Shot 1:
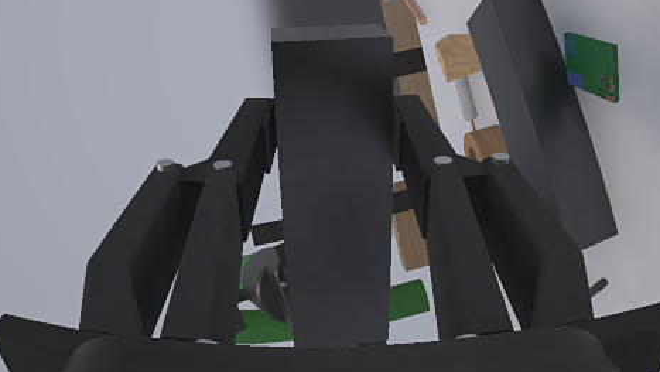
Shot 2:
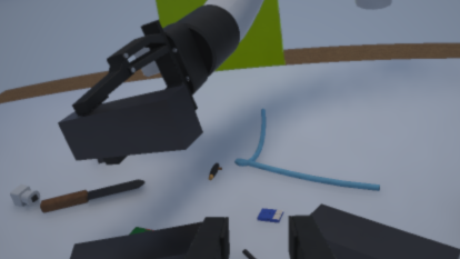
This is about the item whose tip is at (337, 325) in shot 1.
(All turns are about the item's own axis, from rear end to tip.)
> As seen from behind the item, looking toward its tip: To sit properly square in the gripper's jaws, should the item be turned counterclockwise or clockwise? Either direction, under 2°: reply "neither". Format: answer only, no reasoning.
clockwise
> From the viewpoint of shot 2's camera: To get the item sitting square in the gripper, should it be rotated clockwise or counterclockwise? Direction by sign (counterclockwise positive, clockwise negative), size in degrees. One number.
6
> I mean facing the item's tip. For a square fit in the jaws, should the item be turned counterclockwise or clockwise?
counterclockwise
